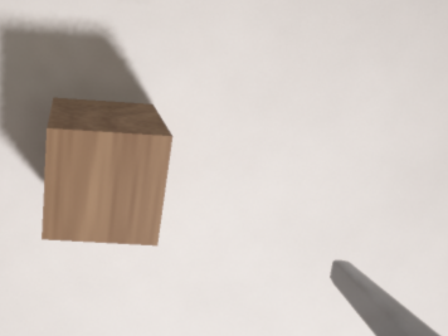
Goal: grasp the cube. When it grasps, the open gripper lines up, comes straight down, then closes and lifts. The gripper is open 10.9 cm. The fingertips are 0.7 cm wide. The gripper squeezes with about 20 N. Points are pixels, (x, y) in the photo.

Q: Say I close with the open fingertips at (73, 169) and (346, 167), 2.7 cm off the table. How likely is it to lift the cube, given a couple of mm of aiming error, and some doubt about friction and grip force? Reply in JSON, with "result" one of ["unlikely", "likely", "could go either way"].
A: {"result": "unlikely"}
